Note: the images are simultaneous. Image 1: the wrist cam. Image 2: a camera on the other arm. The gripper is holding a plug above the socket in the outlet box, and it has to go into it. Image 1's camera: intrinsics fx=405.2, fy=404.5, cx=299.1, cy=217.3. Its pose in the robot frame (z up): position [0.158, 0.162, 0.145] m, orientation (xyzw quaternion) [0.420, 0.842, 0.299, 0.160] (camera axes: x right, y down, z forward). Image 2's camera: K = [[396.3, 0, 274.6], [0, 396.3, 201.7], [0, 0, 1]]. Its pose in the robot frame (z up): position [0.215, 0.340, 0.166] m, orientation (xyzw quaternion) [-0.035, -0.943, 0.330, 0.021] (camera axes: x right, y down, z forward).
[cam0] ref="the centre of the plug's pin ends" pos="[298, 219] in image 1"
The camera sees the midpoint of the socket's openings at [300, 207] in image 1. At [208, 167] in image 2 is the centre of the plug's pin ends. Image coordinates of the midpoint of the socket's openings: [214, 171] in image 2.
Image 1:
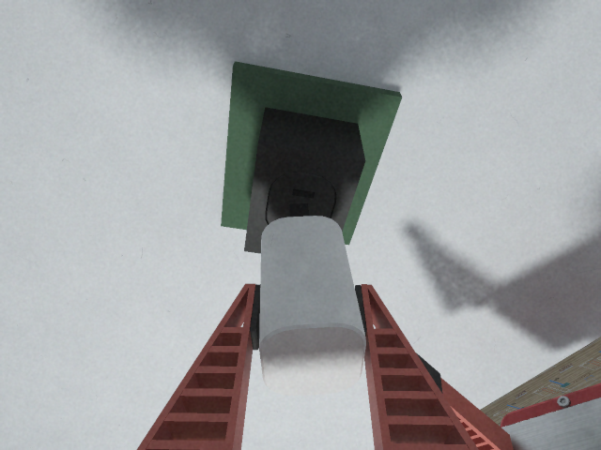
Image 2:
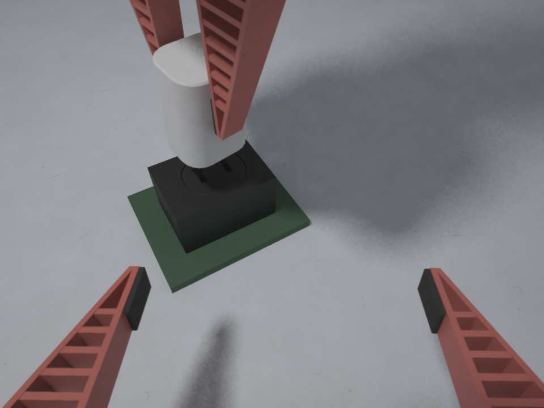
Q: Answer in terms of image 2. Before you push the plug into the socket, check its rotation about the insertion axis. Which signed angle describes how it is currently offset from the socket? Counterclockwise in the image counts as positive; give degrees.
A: +11°
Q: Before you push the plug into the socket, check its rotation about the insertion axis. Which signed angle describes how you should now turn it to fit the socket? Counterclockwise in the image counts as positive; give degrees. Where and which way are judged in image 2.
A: -11°
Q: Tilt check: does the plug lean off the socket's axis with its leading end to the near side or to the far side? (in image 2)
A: Far side
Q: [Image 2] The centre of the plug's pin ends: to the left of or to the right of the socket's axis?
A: Left
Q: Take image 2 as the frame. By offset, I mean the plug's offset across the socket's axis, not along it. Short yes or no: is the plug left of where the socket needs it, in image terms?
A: Yes
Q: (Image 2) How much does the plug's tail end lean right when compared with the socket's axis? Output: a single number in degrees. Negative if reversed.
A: +4
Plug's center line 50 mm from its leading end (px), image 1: [310, 340]
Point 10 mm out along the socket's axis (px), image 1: [299, 226]
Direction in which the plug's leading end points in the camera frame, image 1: [-0.06, -0.61, 0.79]
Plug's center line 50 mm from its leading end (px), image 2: [202, 72]
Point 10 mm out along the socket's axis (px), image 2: [211, 156]
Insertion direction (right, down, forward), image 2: [-0.02, 0.62, 0.78]
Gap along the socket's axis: 4.0 mm
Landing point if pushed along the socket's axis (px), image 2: [209, 173]
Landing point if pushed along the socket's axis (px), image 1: [299, 212]
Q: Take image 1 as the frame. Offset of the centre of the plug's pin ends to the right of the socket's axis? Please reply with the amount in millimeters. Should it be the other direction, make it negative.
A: -0.3
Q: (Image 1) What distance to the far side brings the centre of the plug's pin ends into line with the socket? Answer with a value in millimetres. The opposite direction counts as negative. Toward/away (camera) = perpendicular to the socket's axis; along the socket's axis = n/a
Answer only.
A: -2.1
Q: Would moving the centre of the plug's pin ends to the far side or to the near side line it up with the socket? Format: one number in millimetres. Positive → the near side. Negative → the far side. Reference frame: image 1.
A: +2.1
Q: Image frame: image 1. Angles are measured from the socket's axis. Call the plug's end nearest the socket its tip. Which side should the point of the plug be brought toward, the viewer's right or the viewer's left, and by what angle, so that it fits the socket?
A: The viewer's right, 5°
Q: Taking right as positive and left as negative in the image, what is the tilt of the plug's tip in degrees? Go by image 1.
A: -5°
